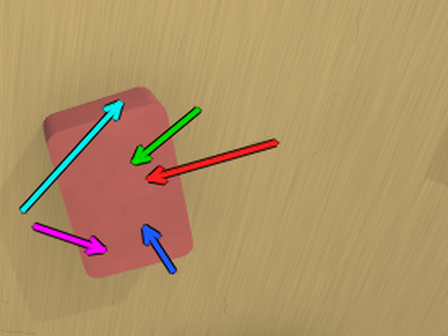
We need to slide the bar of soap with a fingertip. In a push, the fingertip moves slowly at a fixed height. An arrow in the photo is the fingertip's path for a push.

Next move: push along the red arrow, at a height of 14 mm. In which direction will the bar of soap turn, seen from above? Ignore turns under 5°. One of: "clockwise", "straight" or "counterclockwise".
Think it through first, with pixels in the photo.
The push goes from (275, 142) to (150, 178).
In the photo, it goes mostly left.
The center of mass is at (118, 186).
The push's line passes through the center of mass.
Pushing left, through the center of mass, slides it with almost no turn.
Answer: straight
